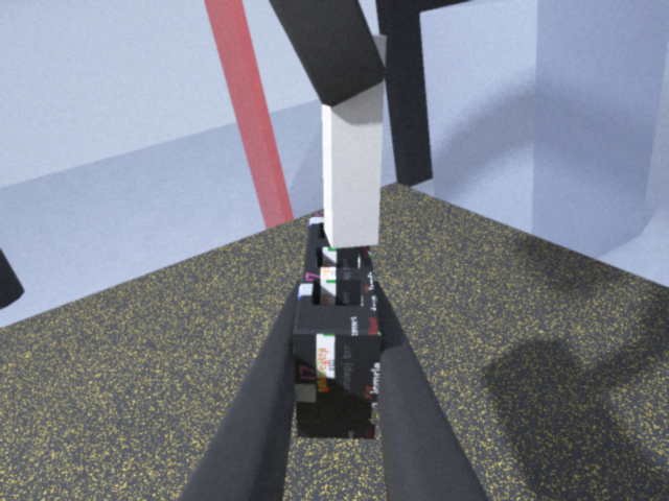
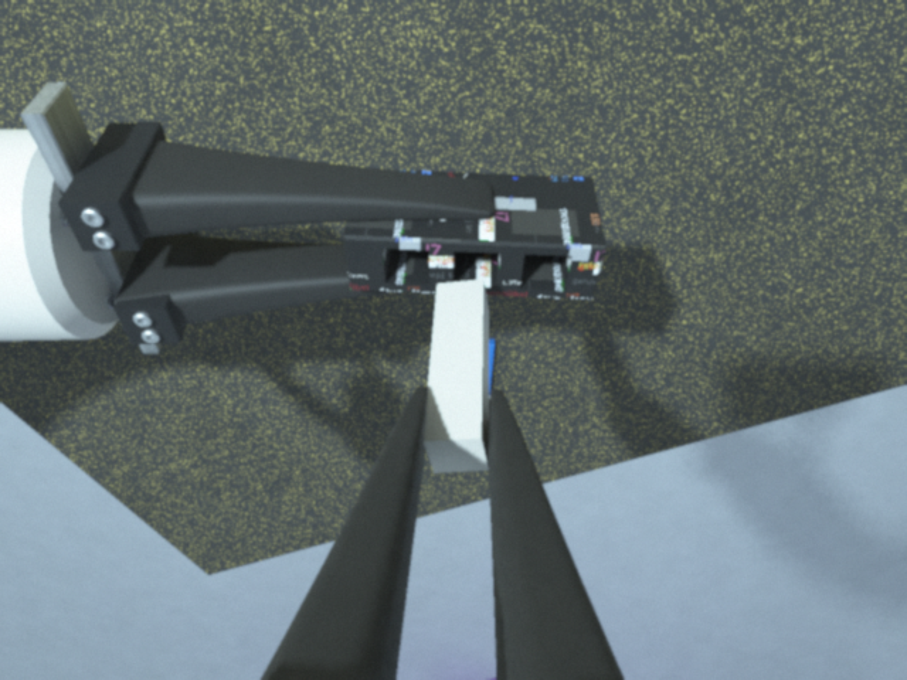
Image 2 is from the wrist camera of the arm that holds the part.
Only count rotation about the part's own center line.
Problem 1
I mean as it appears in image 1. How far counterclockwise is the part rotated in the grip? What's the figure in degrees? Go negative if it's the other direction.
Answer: 11
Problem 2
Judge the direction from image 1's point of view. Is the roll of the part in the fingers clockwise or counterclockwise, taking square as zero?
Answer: counterclockwise
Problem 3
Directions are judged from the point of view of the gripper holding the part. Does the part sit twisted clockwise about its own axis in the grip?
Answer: no
